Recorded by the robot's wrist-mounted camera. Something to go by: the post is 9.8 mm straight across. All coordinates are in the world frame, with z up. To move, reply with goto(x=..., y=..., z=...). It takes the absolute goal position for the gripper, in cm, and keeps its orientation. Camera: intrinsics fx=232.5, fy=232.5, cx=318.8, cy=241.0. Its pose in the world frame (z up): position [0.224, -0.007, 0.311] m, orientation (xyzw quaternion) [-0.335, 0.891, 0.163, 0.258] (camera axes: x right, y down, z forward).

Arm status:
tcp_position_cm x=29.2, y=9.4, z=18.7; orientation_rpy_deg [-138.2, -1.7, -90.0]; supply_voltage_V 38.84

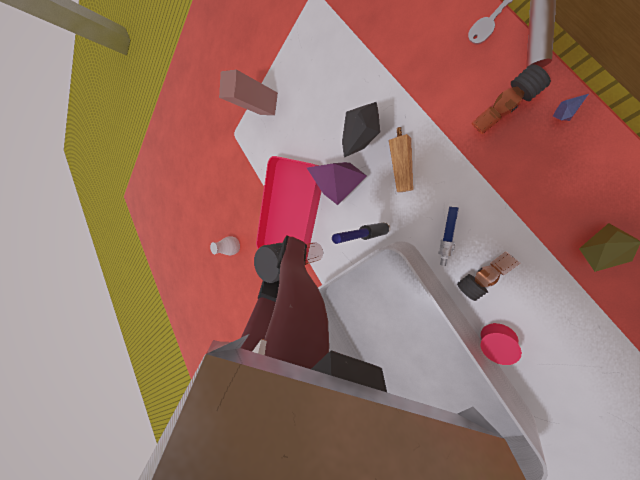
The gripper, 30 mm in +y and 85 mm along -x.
goto(x=20.7, y=12.4, z=18.7)
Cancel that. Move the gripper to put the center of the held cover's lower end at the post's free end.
goto(x=29.2, y=8.2, z=16.6)
